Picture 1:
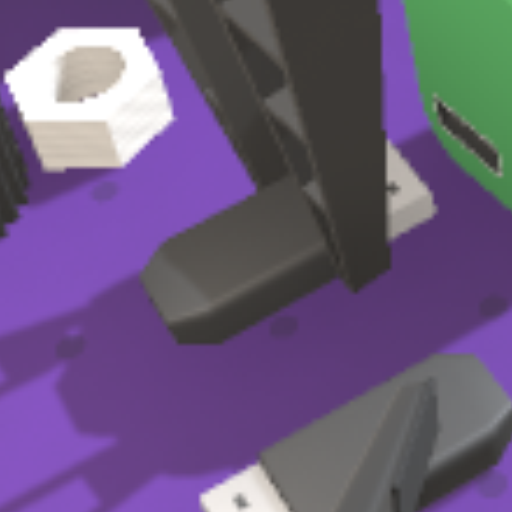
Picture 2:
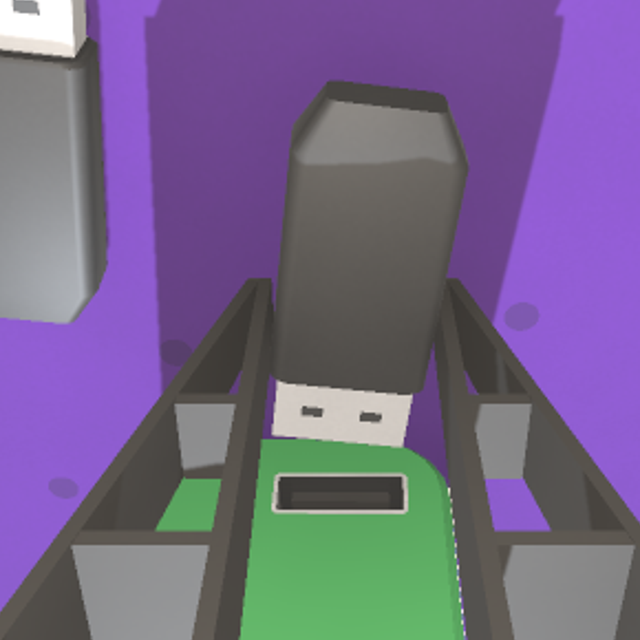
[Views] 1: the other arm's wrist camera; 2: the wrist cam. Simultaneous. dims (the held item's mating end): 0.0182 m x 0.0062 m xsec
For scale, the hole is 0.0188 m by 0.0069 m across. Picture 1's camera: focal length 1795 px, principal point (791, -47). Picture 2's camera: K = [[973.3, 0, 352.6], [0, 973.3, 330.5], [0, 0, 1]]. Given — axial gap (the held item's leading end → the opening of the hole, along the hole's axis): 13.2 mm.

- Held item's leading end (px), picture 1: (409, 172)
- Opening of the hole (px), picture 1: (467, 136)
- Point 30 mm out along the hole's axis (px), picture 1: (331, 221)
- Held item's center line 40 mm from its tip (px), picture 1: (206, 284)
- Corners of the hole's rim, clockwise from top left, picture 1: (435, 97), (496, 149), (500, 175), (440, 123)
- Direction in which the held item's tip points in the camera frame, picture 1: [0.80, -0.43, 0.42]
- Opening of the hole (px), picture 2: (340, 493)
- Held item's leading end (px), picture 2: (337, 428)
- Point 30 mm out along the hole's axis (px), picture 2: (337, 333)
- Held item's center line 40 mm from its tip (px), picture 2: (376, 167)
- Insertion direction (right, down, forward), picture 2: [0.00, 0.80, 0.60]
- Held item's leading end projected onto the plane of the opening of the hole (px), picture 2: (338, 493)
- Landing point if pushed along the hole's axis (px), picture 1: (468, 136)

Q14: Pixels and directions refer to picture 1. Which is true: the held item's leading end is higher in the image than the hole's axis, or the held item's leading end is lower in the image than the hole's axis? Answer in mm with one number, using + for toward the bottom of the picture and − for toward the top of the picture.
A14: +0.1

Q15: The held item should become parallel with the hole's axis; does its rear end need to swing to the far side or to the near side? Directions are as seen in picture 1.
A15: Near side

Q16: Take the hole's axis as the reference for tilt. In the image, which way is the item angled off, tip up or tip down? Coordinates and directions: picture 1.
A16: Tip down
